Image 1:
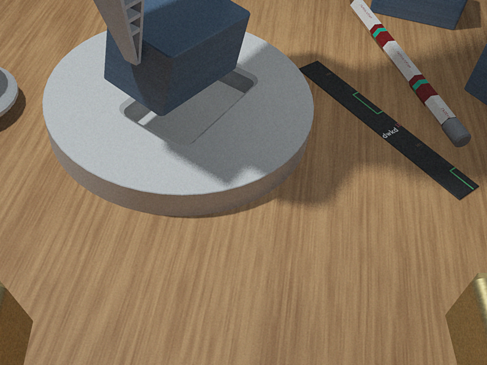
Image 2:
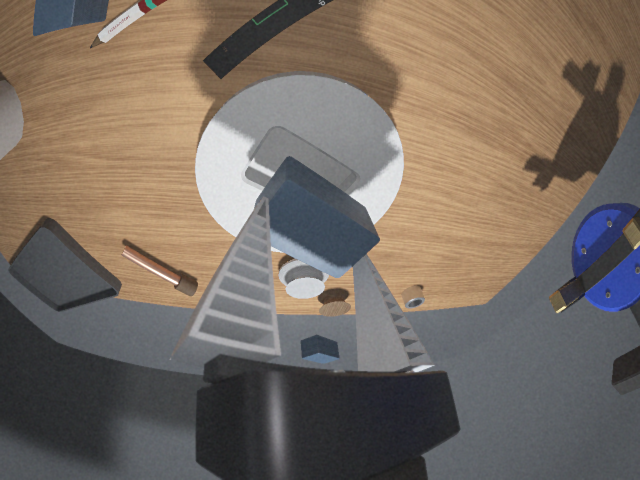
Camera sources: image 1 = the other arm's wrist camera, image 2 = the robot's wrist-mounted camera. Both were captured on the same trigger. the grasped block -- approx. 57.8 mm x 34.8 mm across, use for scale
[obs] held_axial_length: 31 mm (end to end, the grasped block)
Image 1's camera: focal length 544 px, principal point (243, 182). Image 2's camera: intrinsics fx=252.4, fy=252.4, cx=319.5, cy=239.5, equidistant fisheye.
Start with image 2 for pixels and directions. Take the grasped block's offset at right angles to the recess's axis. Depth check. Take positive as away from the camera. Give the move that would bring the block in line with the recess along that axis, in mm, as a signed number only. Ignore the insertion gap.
-9
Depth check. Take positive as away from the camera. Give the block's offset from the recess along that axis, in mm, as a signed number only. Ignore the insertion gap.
+9
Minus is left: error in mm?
4 mm
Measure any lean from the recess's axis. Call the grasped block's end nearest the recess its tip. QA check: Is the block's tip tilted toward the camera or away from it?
The tip is tilted 8° away from the camera.
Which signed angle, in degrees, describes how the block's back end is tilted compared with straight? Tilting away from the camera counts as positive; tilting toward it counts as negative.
-8°
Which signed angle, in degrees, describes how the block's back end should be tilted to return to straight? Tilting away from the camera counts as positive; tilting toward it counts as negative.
+8°
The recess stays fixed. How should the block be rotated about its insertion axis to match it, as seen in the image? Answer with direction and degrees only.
counterclockwise 2 degrees
